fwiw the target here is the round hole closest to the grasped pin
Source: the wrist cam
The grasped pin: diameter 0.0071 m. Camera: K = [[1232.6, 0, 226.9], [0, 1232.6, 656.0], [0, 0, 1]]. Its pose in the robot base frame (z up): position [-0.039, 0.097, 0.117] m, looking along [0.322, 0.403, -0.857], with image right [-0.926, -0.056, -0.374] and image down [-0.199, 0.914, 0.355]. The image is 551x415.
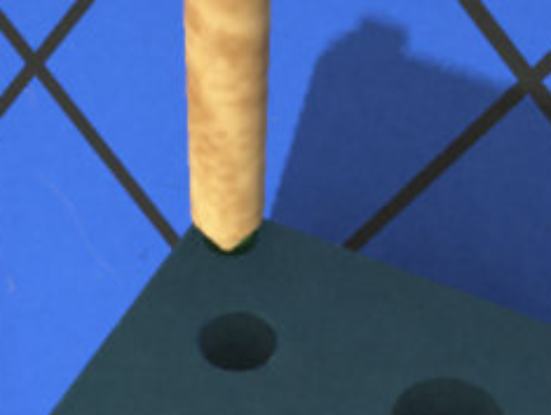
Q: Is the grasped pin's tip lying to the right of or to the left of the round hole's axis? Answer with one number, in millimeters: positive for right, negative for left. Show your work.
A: Tip at (227, 244), round hole at (238, 338)
Gap along the axis ≈ 10.0 mm
Pushed straight in, it lands at (227, 316)
Its miss has a component of 10.5 px left
Scale that way ≈ 9.39 px/mm
Offset = 10.5 / 9.39 = 1.1 mm
Answer: -1.1
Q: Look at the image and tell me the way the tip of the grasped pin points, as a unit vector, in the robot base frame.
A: [0.19, 0.78, -0.60]
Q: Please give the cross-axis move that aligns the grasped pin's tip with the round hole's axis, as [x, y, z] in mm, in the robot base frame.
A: [-2.1, 1.9, 1.9]
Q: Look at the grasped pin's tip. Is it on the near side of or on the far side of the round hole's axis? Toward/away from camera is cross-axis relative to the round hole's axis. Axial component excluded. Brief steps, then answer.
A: Tip at (227, 244), round hole at (238, 338)
Gap along the axis ≈ 10.0 mm
Pushed straight in, it lands at (227, 316)
Its miss has a component of 22.5 px to the far side
Scale that way ≈ 7.11 px/mm
Offset = 22.5 / 7.11 = 3.2 mm
Answer: Far side
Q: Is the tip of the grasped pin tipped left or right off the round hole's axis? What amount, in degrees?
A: 0°
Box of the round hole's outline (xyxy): [199, 309, 277, 368]
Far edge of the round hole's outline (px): (238, 309)
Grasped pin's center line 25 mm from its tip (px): (227, 13)
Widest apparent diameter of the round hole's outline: 78 px
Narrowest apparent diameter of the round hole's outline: 59 px
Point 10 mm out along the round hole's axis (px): (238, 268)
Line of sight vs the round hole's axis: 42°
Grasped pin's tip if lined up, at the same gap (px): (238, 268)
